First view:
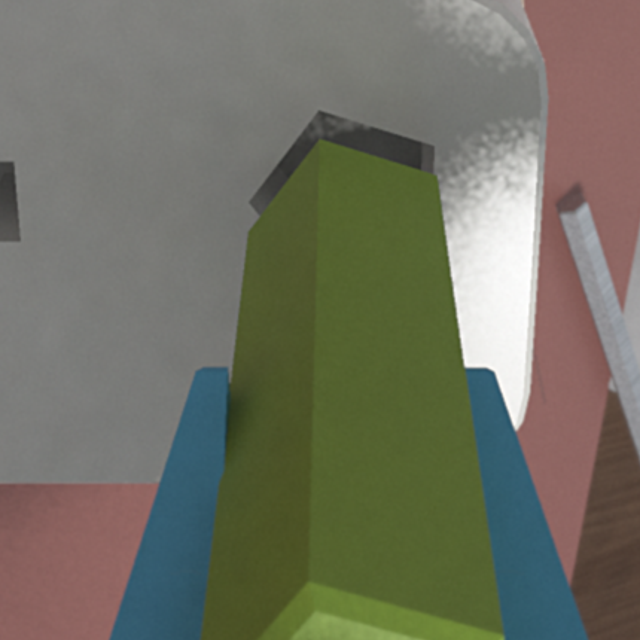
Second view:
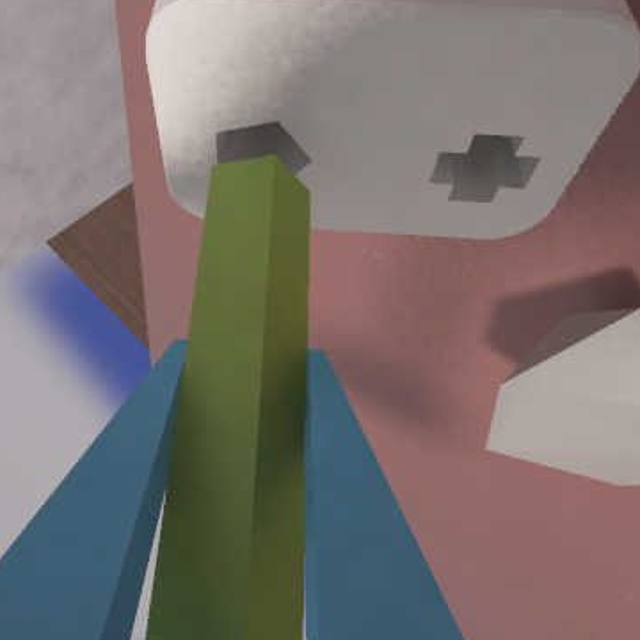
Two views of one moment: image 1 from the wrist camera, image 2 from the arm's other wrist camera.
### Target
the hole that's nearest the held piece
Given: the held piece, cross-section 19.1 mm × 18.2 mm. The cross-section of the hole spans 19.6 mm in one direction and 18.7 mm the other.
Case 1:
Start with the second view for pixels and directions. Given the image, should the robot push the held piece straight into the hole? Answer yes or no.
Yes. It's lined up and straight, so push it straight in.
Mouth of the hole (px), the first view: (350, 202)
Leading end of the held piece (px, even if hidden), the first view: (351, 227)
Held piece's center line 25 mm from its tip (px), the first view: (353, 343)
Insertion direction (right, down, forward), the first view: [0.00, -0.45, 0.89]
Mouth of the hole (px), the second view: (259, 157)
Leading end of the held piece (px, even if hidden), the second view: (257, 184)
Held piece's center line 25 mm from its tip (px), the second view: (247, 299)
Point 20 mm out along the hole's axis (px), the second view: (251, 240)
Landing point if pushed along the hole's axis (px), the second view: (259, 158)
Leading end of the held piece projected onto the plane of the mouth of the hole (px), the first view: (350, 201)
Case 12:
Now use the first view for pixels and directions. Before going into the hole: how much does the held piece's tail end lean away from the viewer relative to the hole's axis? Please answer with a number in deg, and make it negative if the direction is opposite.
-0.4
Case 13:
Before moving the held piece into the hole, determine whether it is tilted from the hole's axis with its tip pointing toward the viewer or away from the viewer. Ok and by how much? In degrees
0.4° away
